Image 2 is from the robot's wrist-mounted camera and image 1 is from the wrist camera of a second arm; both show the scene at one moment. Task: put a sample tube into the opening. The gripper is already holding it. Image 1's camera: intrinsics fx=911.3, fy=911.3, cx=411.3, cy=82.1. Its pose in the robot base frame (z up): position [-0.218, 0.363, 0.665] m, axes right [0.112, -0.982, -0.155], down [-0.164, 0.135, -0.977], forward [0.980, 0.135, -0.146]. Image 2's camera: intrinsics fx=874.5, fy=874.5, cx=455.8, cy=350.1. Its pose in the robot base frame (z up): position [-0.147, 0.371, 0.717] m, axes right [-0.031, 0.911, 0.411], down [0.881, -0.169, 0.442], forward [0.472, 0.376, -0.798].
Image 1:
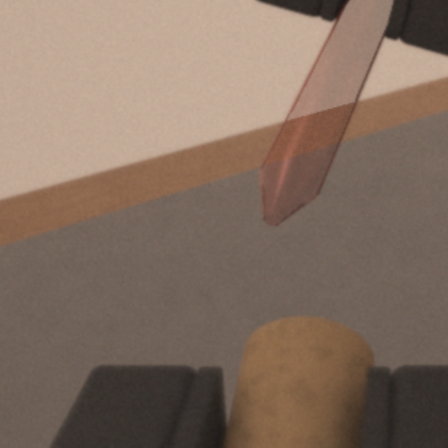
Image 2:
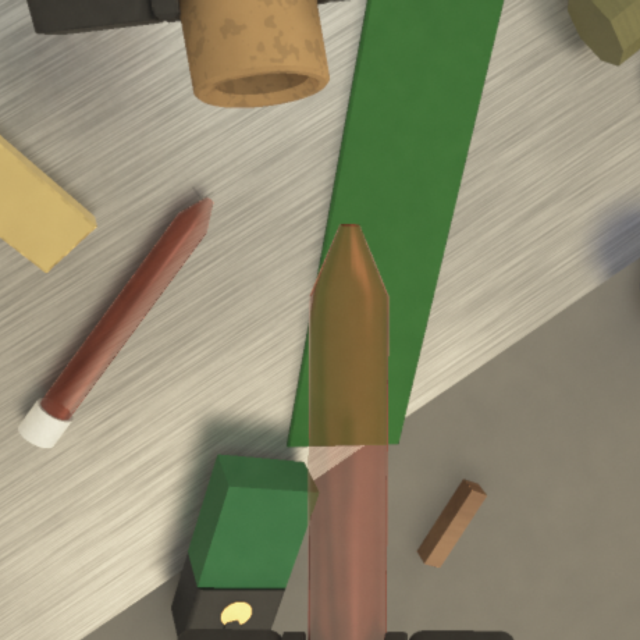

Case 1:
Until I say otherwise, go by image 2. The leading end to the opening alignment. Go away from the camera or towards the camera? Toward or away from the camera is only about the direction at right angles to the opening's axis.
away

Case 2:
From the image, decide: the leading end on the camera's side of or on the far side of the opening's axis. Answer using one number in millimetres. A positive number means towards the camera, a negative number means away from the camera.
4.4

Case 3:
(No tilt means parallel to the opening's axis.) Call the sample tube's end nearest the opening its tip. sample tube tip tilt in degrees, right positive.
10

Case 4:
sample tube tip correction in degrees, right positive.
-10
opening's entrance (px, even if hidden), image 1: (309, 356)
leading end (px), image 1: (271, 220)
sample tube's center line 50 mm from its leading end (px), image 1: (370, 7)
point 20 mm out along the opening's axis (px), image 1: (328, 223)
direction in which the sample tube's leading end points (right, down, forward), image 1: [-0.20, 0.57, -0.80]
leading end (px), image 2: (349, 225)
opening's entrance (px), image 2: (263, 90)
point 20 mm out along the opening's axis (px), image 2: (295, 278)
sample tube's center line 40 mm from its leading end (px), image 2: (347, 612)
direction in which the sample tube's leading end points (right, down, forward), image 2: [0.01, -1.00, -0.03]
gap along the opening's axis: 15.7 mm
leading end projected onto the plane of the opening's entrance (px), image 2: (323, 71)
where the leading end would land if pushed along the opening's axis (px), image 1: (248, 326)
